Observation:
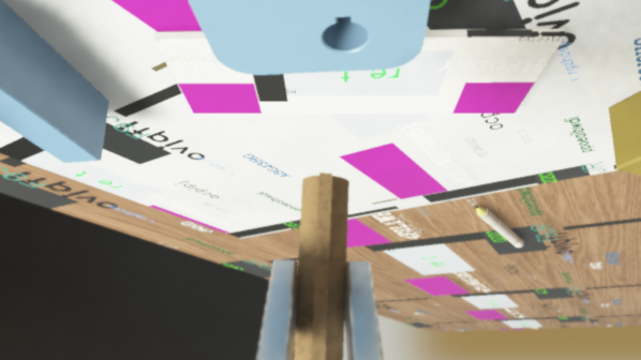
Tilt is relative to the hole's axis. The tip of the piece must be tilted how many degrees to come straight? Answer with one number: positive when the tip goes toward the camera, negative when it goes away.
-7.0°
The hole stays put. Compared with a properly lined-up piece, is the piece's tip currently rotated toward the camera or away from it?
The tip is rotated 7.0° toward the camera.
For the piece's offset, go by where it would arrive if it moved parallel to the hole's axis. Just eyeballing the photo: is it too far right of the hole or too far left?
It's too far left.
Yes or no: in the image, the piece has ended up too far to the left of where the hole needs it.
Yes
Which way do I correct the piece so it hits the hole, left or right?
right
